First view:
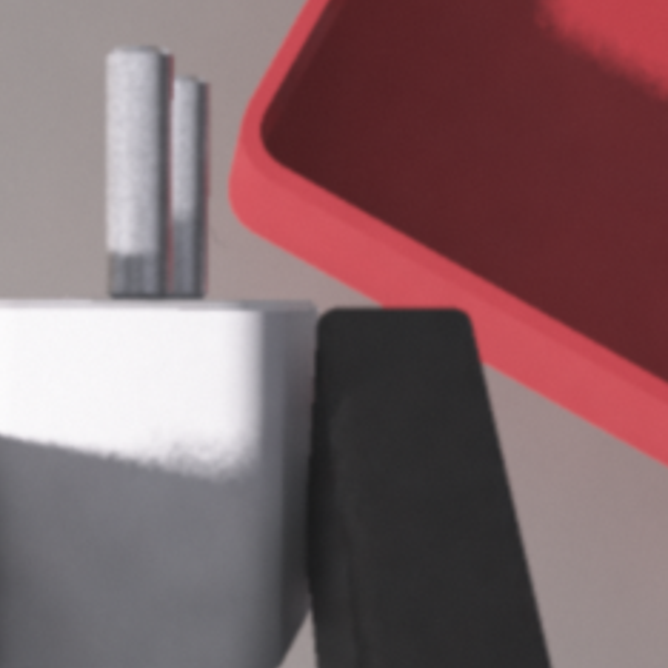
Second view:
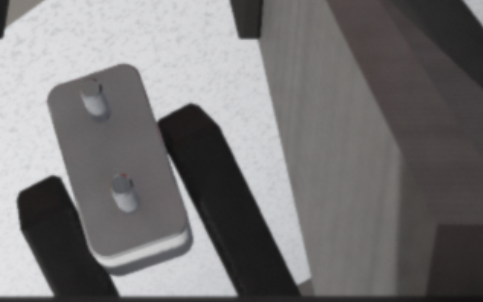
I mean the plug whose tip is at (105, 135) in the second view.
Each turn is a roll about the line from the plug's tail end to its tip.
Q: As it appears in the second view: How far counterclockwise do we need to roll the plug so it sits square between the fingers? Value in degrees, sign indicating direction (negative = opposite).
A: 9
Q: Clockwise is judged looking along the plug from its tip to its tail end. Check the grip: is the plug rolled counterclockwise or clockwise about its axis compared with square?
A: Clockwise
